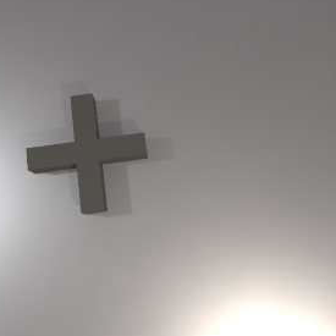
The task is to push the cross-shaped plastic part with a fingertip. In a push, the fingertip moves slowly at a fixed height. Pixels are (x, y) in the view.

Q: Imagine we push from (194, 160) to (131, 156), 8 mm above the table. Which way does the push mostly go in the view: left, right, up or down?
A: left

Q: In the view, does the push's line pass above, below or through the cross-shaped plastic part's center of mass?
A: Through it

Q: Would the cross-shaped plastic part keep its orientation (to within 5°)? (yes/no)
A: yes
